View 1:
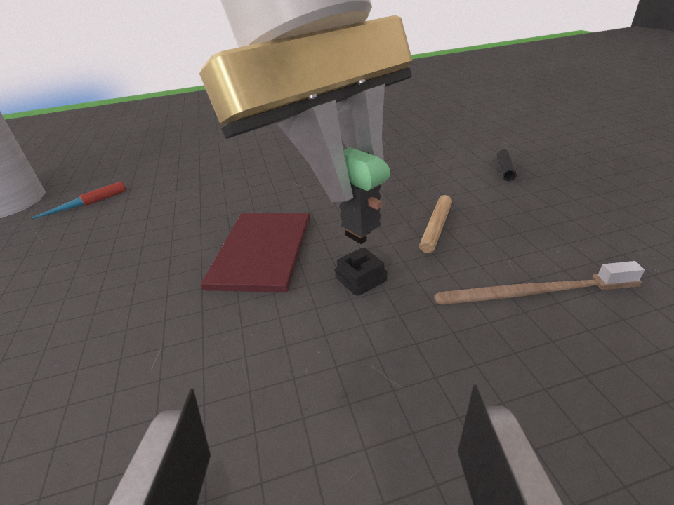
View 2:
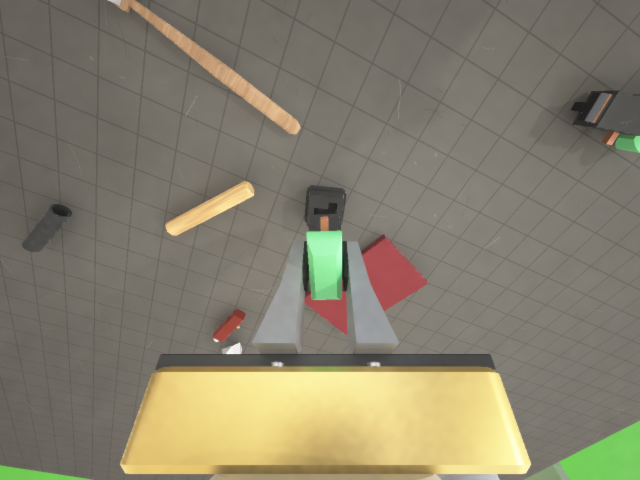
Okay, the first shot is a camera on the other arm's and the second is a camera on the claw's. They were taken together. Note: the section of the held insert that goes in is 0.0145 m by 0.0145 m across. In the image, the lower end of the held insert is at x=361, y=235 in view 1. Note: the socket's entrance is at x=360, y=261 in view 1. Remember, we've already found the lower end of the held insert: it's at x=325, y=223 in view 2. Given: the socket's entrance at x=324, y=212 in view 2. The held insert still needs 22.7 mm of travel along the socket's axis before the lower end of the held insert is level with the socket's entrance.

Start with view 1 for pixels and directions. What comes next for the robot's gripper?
Turn the held insert 8° clockwise, as seen from its tail end. Move the held insert 2 mm left and 2 mm away from the camera. Then slide it straight in.
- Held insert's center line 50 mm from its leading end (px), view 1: x=358, y=163
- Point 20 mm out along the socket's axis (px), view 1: x=358, y=237
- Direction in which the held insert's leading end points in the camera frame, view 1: [0.07, 0.79, 0.60]
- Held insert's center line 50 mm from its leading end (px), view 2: x=325, y=271
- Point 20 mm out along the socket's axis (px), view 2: x=325, y=225
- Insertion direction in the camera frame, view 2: [0.00, -0.50, 0.87]
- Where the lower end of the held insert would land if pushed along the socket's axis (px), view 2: x=325, y=209
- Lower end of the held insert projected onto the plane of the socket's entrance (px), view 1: x=362, y=263
